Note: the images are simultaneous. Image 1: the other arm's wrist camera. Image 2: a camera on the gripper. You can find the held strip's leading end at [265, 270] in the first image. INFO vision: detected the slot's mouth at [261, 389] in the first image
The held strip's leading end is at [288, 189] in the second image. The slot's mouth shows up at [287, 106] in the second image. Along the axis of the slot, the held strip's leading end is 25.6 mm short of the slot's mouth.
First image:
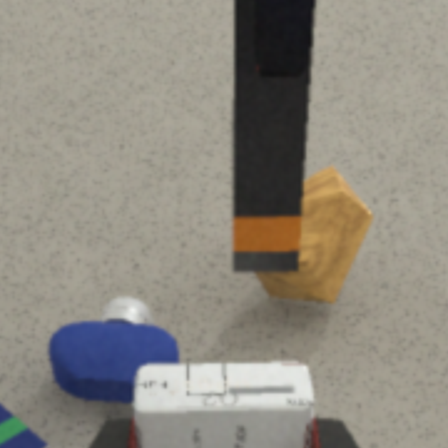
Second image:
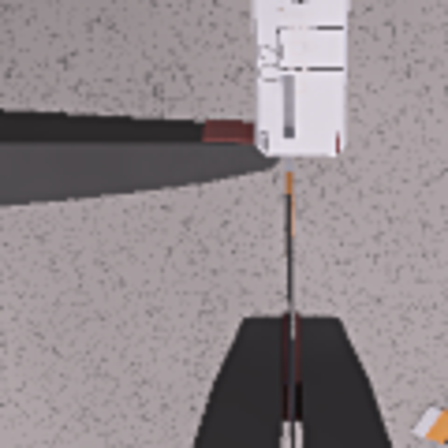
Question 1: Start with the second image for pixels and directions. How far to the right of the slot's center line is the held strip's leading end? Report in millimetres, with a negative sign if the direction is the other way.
0.2

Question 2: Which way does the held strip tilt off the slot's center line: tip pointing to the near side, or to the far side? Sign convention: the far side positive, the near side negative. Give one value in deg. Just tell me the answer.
0

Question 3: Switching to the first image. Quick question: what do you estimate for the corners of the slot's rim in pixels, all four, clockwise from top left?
[228, 387], [292, 385], [293, 392], [229, 393]

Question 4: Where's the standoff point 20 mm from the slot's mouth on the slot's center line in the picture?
[264, 299]

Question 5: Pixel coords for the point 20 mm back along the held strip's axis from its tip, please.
[269, 156]

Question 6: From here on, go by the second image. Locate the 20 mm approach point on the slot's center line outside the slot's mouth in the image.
[287, 170]

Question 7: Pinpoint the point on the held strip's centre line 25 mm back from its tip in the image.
[290, 288]

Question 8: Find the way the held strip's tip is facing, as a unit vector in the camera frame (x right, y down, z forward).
[-0.02, -0.67, 0.74]

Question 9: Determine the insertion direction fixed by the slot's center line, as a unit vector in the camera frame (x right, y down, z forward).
[-0.01, -0.67, 0.74]

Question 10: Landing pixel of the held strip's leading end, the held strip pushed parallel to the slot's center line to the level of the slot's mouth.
[288, 106]

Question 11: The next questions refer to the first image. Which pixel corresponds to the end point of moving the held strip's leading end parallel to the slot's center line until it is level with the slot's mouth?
[260, 389]
